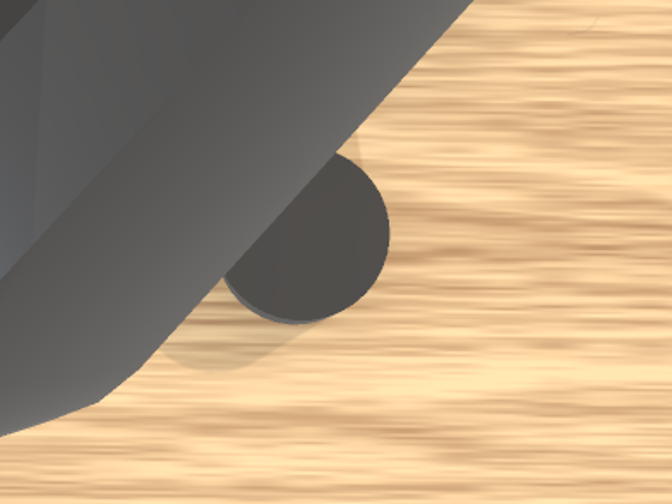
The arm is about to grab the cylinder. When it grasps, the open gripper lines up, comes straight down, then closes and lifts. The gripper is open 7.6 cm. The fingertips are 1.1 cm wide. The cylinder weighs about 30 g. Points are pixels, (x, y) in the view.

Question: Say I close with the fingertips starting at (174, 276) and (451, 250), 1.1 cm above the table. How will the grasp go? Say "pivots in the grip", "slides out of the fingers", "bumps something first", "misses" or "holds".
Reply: holds
